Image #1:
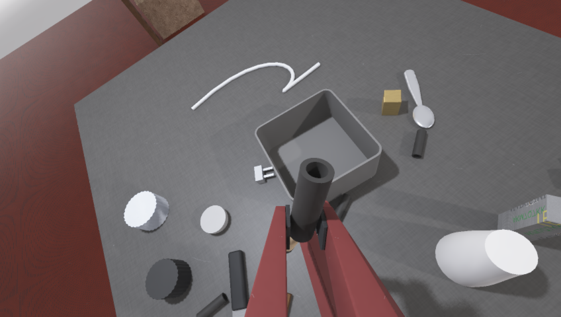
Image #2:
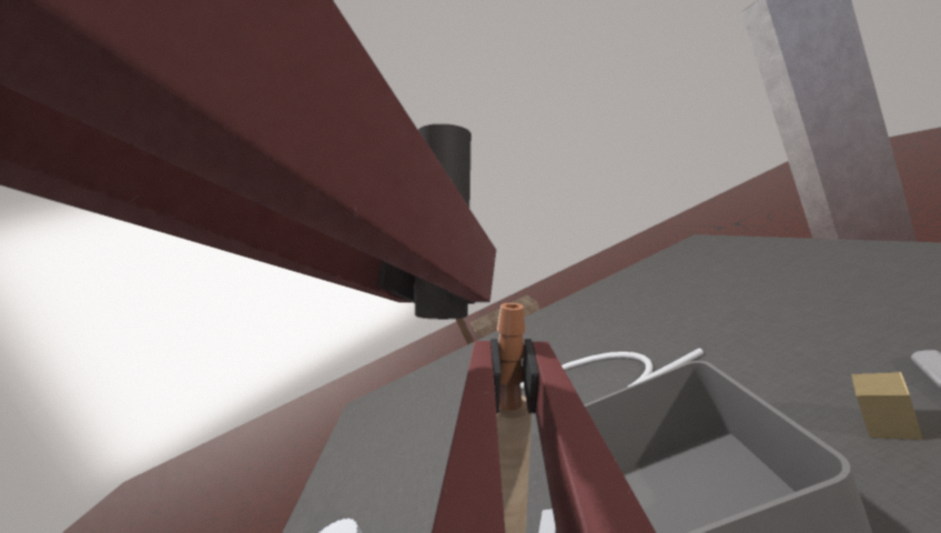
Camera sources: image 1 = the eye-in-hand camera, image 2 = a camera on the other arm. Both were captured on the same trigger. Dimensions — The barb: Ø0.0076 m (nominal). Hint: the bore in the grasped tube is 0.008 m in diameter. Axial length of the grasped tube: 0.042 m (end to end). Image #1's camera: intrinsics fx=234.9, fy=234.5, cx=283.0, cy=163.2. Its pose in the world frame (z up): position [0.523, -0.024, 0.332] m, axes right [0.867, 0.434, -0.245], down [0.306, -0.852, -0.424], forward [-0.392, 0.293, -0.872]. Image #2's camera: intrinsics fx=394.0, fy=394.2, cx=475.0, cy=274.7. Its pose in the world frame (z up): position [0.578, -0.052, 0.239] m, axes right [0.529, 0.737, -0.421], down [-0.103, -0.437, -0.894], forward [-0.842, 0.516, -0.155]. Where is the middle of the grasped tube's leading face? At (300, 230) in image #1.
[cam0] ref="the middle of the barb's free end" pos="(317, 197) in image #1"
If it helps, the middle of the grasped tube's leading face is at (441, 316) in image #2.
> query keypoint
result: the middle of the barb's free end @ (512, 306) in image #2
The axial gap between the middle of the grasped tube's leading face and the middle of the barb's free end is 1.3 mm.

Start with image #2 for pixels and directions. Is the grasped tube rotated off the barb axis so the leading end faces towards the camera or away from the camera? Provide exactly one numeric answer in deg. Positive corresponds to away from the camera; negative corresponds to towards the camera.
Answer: -12
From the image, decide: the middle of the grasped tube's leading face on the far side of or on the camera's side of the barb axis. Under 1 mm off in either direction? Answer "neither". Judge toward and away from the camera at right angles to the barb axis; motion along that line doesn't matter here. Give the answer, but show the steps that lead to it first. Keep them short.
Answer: Image #2: leading end at (441, 316), barb at (512, 306)
Image #1: leading end at (300, 230), barb at (317, 197)
Let g be the gap along the axis, d the offset away from image #2's camera, and s the offset to the right in image #2
s ≈ -17.3 mm
In image #2 it looks -2.9 mm out along the axis: 0.95 g + 0.3 d + 0.03 s = -2.9
In image #1 it looks 2.0 mm across the axis (right is positive): -0.86 d + 0.5 s = 2.0
Solving: g = 1.4 mm, d = -12.4 mm
Answer: Camera's side
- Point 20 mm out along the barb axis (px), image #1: (329, 178)
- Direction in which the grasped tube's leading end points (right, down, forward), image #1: [-0.09, 0.71, 0.70]
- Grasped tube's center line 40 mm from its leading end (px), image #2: (444, 141)
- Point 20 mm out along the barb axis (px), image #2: (514, 229)
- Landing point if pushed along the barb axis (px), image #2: (441, 321)
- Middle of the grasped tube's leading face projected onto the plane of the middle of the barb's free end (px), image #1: (300, 231)
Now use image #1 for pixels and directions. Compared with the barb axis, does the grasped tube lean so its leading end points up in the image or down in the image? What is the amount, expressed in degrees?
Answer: Down, 11°
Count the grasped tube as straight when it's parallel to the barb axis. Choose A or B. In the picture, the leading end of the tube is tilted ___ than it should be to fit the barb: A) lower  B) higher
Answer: A
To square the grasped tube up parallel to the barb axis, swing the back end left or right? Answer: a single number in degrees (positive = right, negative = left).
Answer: +5
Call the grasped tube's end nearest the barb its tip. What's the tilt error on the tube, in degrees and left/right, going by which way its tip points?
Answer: 5° right
